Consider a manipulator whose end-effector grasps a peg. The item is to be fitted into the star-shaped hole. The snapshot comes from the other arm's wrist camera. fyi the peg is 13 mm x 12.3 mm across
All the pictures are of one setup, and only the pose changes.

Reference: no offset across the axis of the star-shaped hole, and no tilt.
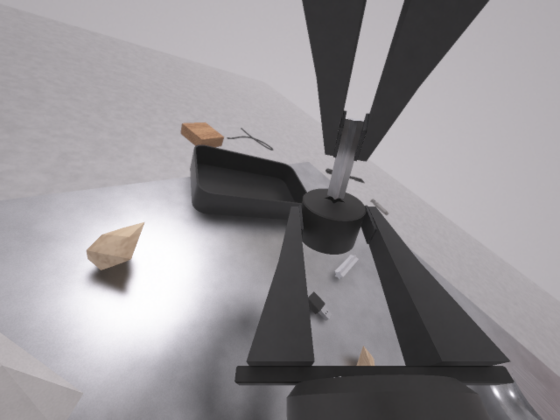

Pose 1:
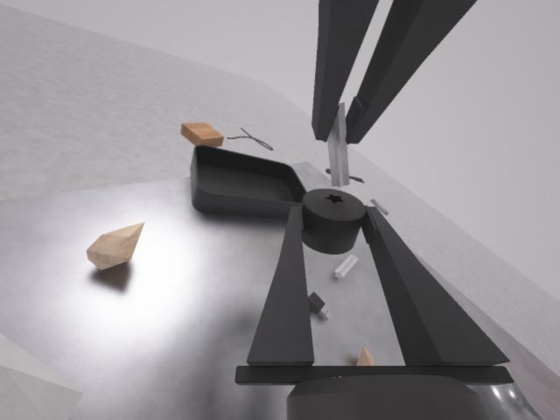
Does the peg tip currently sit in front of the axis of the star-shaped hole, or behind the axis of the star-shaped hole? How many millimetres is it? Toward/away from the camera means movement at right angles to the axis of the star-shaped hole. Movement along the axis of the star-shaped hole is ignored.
behind, 0.9 mm

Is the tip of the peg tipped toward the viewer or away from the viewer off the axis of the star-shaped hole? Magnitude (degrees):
toward, 2°

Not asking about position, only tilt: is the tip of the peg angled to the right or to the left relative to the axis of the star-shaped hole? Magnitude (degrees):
right, 17°

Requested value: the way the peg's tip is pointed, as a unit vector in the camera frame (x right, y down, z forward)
[0.19, 0.89, 0.41]

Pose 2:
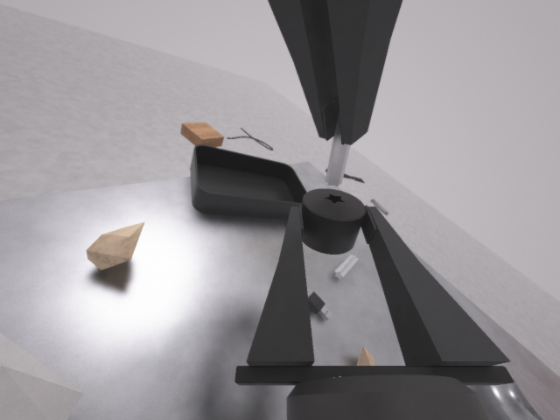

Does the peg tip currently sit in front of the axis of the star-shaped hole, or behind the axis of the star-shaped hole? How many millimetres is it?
behind, 3.9 mm

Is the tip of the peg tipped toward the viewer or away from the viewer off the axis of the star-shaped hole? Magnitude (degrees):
toward, 3°

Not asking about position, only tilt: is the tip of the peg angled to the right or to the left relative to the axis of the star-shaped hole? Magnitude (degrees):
right, 1°

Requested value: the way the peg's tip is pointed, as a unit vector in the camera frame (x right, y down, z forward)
[-0.07, 0.87, 0.48]

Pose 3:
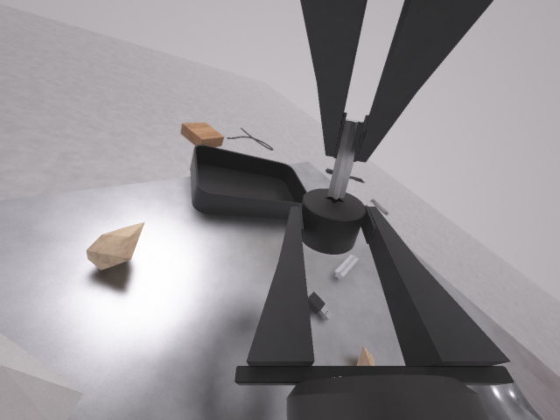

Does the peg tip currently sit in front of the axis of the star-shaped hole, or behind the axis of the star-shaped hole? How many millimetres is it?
behind, 1.9 mm

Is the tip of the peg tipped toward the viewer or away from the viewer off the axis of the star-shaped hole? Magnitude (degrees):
0°

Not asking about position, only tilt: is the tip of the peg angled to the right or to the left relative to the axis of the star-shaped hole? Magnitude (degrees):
0°

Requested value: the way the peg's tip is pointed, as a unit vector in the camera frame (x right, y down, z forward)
[-0.08, 0.84, 0.53]
